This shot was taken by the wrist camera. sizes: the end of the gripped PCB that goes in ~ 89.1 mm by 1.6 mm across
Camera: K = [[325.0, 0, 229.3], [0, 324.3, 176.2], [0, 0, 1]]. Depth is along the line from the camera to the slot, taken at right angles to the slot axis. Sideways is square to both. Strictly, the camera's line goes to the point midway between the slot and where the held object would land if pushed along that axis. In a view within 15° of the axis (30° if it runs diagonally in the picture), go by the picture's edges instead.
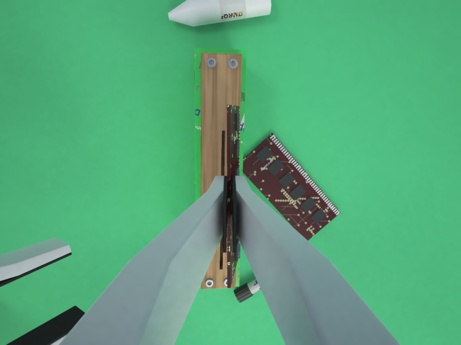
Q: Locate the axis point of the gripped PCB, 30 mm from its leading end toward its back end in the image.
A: [230, 197]
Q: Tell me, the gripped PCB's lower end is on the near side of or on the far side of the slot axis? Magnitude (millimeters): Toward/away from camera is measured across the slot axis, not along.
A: near side, 10.4 mm
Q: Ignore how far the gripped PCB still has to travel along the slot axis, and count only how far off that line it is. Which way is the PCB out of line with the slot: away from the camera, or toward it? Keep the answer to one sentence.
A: It is out of line toward the camera.
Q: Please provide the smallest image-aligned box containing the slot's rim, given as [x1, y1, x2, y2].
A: [219, 133, 225, 266]
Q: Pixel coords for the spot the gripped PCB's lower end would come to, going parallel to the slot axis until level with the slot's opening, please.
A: [235, 180]
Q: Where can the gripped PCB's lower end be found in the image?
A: [238, 184]
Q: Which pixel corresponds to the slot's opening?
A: [222, 203]
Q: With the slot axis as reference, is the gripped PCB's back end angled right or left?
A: left
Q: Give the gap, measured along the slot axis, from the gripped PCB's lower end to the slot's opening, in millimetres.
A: 9.9 mm
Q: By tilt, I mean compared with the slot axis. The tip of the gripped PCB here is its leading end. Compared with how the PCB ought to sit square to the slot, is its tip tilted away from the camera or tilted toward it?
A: Away from the camera
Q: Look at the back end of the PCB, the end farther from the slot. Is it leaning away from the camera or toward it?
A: Toward it
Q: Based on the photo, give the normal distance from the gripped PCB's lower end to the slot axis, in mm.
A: 16.7 mm
